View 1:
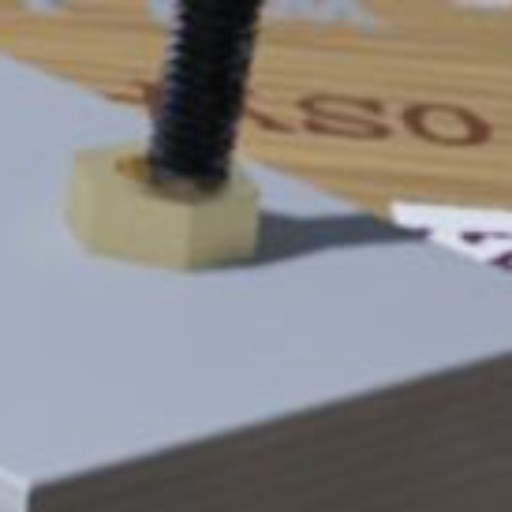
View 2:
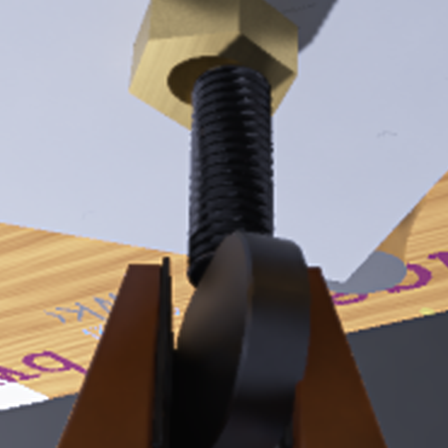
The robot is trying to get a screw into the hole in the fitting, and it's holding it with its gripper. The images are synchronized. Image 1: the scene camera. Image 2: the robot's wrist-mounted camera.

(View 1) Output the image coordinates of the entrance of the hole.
(165, 171)
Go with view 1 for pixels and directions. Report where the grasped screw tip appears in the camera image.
(186, 171)
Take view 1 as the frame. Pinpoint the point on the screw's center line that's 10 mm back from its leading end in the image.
(207, 60)
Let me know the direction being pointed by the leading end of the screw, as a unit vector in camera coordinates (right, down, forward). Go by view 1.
[-0.18, 0.89, 0.42]
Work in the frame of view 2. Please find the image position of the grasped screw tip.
(232, 89)
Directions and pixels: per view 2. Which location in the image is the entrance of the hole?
(211, 83)
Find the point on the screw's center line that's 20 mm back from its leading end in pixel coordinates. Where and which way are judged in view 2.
(231, 258)
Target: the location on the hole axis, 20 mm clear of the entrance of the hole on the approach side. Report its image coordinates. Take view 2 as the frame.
(200, 262)
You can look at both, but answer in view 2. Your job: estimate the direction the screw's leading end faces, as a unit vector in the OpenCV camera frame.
[-0.02, -0.79, 0.62]
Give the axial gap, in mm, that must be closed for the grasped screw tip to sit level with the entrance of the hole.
0.5 mm
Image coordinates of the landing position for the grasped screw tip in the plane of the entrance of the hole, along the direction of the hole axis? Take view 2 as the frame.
(232, 85)
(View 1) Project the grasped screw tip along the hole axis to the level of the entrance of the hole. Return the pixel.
(185, 177)
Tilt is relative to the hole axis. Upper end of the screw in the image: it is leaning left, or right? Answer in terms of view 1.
right
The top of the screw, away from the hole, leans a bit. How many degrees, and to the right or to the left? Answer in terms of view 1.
4° to the right
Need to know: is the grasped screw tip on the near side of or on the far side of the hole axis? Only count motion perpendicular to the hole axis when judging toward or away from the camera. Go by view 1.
near side
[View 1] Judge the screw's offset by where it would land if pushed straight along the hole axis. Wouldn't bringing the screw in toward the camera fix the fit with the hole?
No
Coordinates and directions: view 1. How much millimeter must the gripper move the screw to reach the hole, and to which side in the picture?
1.8 mm to the left
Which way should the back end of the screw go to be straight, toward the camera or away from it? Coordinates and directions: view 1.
Toward the camera, by 4°.
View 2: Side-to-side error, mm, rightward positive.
2.1 mm
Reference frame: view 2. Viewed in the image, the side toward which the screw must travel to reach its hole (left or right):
Left
